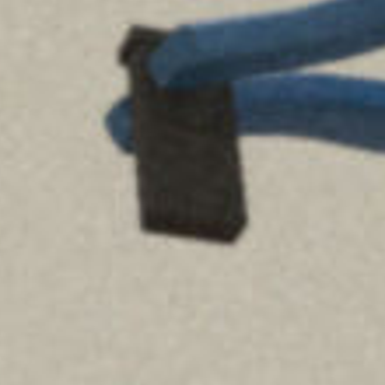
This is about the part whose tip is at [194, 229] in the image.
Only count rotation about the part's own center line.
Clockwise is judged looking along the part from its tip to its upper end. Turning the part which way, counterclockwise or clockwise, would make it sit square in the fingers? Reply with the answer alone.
clockwise
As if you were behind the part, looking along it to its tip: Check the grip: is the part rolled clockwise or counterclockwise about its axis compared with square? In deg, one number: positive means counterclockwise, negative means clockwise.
-7
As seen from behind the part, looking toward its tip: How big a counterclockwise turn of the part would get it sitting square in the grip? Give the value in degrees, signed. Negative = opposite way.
7
